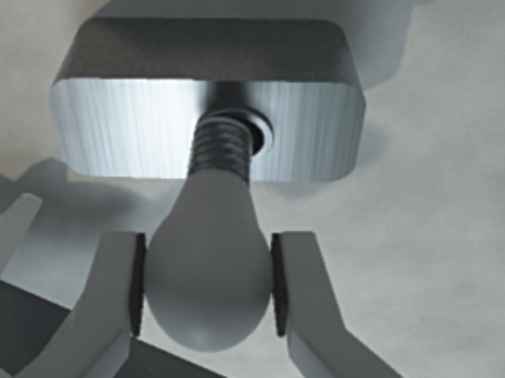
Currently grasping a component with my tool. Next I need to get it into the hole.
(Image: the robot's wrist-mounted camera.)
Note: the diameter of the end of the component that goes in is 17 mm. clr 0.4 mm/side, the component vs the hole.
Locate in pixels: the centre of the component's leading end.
[222, 135]
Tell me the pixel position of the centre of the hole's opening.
[233, 139]
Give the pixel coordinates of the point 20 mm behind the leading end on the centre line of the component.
[215, 204]
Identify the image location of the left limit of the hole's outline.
[202, 138]
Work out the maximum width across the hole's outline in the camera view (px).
62
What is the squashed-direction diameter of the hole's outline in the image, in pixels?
44
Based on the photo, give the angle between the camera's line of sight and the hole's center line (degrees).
48
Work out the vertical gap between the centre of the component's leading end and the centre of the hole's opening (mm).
2.2
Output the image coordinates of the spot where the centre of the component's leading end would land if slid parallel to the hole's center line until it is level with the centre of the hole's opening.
[223, 129]
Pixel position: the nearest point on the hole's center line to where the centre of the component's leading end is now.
[233, 145]
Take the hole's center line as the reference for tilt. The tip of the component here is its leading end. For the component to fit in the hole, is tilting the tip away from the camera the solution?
Yes
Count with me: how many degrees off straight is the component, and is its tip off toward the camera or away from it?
5 degrees, toward the camera.
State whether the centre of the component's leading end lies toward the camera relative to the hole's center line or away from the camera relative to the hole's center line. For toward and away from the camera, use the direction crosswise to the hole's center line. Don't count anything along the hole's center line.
Toward
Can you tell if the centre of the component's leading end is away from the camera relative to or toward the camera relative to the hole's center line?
Toward
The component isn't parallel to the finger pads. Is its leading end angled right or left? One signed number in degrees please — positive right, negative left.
6
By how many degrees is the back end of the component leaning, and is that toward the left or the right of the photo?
4°, toward the left.
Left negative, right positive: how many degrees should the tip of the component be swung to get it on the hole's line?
-4°
